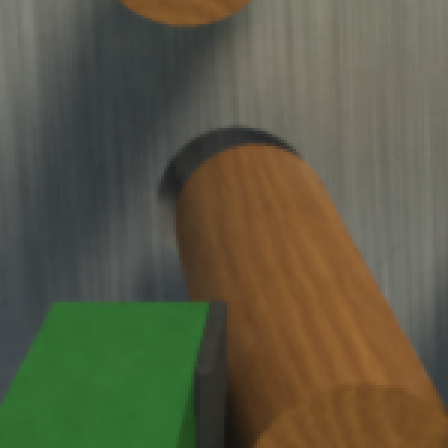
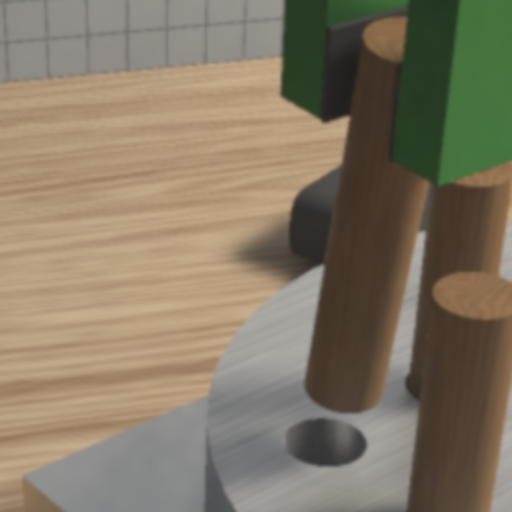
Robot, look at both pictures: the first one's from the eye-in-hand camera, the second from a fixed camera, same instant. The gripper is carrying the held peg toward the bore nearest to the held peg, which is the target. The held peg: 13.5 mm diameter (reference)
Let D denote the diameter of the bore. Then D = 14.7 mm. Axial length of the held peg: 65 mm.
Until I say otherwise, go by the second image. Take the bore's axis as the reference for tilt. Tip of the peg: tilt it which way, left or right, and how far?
4.6° to the right

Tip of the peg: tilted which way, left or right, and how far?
4.6° to the left

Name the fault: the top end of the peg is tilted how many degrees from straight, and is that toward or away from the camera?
6.2 degrees toward the camera

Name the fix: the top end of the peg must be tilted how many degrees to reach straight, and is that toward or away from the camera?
6.2 degrees away from the camera

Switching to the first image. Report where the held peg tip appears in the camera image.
x=253, y=221

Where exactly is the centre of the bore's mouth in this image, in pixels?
x=237, y=206

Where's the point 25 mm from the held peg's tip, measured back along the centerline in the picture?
x=284, y=303

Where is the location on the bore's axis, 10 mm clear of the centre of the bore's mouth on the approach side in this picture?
x=232, y=231

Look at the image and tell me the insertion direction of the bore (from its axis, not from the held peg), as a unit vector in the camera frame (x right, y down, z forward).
[-0.05, -0.21, 0.98]

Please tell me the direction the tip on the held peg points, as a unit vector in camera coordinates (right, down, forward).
[-0.18, -0.22, 0.96]

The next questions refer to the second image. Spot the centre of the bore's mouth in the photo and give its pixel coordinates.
x=325, y=442

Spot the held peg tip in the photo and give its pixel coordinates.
x=343, y=387

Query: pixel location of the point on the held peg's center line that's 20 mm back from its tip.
x=361, y=292

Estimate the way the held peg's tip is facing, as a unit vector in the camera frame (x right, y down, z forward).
[-0.09, 0.70, 0.71]

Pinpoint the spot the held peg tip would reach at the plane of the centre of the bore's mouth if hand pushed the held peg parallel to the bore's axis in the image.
x=338, y=445

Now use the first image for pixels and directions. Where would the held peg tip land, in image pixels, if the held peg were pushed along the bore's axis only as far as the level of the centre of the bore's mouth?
x=259, y=191
